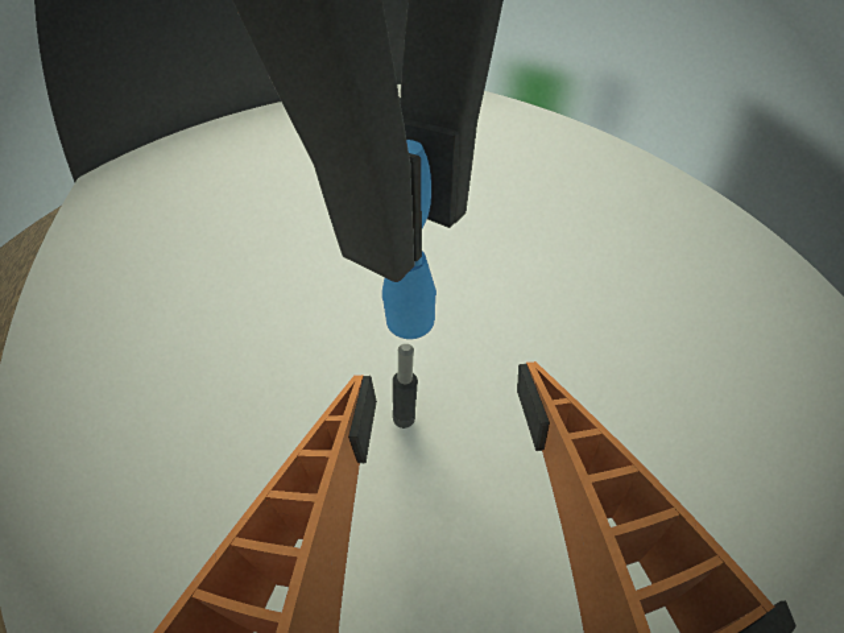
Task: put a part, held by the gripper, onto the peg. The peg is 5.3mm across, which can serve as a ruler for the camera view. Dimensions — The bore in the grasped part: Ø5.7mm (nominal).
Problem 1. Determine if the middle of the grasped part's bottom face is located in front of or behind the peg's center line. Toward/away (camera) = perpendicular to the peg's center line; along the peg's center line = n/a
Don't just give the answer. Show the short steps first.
Lower end at (410,319), peg at (406,347)
Gap along the axis ≈ 12.0 mm
Pushed straight on, it lands at (409,344)
Its miss has a component of 2.7 px away from the viewer
Scale that way ≈ 2.42 px/mm
Offset = 2.7 / 2.42 = 1.1 mm
Answer: behind
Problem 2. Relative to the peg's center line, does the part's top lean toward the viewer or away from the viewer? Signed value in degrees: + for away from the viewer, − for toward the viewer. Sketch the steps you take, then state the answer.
Lower end at (410,319)
10 mm back along its center line: (409,297)
If it were straight, that would be at (411,294)
The difference has a component of 2.9 px toward the viewer
At about 2.47 px/mm, that's 2.9 / 2.47 = 1.2 mm
Its top leans asin(1.2 / 10) = 7° that way, so its lower end points away from the viewer
Answer: -7
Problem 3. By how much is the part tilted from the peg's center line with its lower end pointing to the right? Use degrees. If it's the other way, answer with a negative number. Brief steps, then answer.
Lower end at (410,319)
10 mm back along its center line: (409,297)
If it were straight, that would be at (411,294)
The difference has a component of 2.3 px to the left
At about 3.63 px/mm, that's 2.3 / 3.63 = 0.6 mm
Its top leans asin(0.6 / 10) = 3° that way, so its lower end points to the right
Answer: 3
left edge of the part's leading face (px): (386,319)
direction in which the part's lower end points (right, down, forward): [0.01, 0.60, 0.80]
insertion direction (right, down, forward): [-0.06, 0.69, 0.72]
